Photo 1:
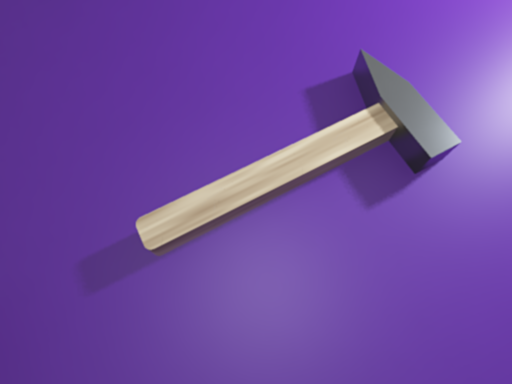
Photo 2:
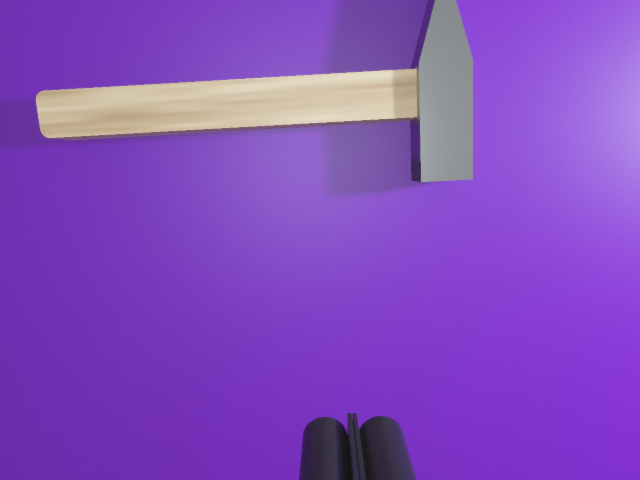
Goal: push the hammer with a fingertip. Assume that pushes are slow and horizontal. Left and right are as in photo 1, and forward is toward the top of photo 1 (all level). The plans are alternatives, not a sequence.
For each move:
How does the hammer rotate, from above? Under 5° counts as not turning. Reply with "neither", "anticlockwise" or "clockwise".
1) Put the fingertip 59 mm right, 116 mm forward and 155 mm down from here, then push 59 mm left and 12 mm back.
neither
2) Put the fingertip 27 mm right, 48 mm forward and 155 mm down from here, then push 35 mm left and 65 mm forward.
neither
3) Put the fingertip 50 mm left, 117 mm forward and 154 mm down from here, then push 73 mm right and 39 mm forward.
clockwise
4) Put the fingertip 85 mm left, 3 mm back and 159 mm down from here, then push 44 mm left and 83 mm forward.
clockwise
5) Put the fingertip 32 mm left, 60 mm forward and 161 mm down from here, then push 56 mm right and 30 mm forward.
anticlockwise
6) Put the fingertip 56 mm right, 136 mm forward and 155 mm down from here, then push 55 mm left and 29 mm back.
neither
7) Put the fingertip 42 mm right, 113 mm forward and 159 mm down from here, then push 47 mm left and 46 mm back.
clockwise
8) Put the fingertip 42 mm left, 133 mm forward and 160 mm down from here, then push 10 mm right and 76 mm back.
anticlockwise
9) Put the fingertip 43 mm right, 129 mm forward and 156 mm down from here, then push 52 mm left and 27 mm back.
neither
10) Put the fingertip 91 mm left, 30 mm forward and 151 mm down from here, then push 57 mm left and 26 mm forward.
clockwise
